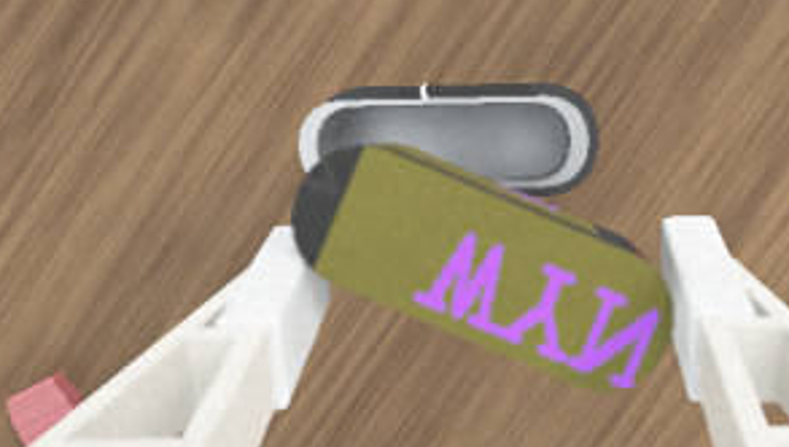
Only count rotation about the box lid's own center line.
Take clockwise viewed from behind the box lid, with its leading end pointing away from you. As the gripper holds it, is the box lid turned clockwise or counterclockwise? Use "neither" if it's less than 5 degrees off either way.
Clockwise
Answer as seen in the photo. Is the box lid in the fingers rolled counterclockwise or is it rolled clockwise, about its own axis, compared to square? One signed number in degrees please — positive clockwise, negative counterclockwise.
24
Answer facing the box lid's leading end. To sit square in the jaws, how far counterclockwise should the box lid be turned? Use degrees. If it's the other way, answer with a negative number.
-24
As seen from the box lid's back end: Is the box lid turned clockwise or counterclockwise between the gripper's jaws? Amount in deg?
Clockwise, 24 degrees
